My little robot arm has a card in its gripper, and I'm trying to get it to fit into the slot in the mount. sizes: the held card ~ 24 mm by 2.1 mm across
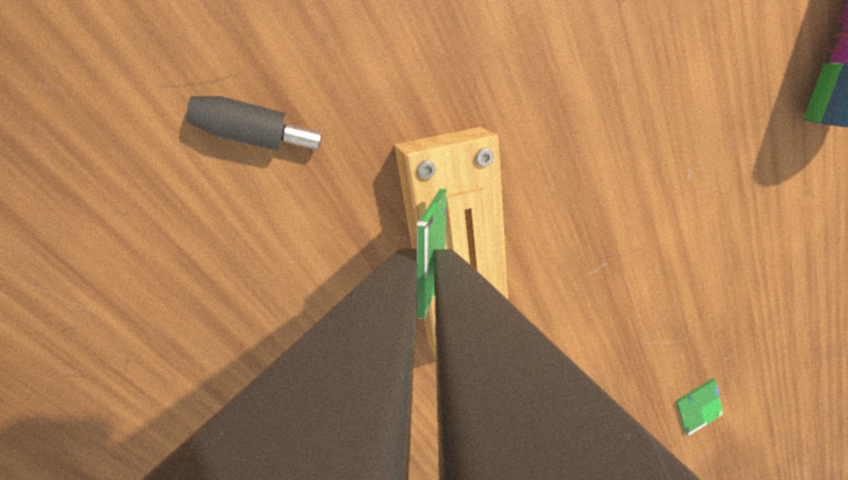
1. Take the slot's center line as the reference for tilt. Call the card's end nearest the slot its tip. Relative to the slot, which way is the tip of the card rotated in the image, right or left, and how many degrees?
Right, 26.2 degrees
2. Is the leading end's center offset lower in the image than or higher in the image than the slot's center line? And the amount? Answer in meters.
Higher, 0.009 m
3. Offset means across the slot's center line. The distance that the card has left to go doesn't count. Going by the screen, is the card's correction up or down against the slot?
The correction is down on the screen.
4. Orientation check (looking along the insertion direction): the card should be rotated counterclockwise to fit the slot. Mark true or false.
True
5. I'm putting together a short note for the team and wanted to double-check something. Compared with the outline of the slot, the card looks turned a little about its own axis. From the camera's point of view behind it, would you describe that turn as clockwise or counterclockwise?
Clockwise
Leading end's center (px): [442, 227]
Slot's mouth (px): [471, 243]
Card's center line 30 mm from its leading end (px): [422, 270]
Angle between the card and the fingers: 10.5°
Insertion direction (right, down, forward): [-0.26, -0.39, 0.88]
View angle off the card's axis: 21.5°
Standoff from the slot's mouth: 0.005 m
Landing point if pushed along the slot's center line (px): [437, 221]
